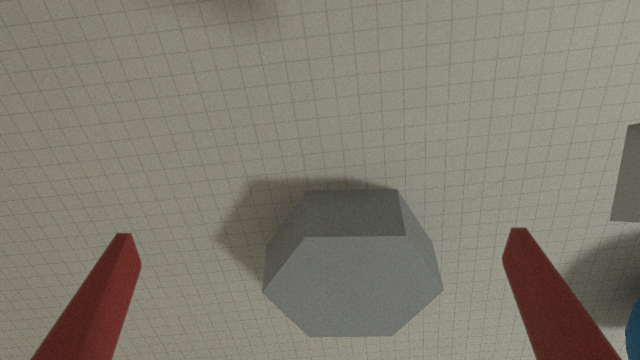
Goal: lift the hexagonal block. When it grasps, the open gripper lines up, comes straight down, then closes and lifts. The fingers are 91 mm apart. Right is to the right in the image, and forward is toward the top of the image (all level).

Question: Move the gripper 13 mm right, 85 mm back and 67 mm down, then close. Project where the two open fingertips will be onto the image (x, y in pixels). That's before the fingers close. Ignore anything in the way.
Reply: (246, 267) and (447, 264)

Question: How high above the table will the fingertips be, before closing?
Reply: 11 mm

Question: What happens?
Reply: It's held firmly, and lifts cleanly.

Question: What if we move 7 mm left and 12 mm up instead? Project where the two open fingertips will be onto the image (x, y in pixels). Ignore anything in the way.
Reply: (93, 286) and (492, 280)
